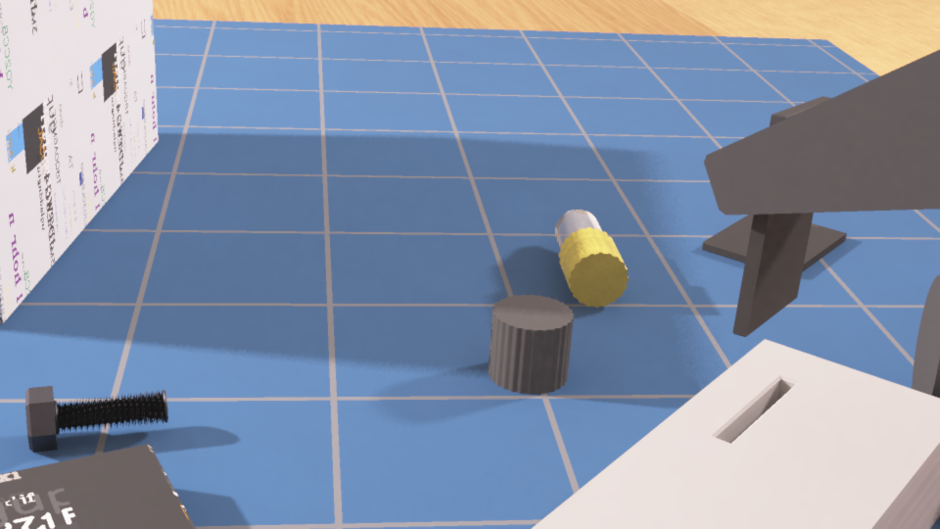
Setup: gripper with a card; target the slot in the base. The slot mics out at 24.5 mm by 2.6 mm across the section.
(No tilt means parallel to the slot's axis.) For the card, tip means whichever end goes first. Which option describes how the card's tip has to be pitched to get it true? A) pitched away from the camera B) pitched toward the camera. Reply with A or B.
A

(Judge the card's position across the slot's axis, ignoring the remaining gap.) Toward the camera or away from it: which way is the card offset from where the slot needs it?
Toward

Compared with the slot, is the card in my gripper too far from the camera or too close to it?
It's too close to the camera.

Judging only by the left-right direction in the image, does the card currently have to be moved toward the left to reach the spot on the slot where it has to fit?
No

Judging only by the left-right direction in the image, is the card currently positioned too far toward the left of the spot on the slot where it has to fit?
Yes

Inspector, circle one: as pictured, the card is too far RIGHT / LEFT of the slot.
Left
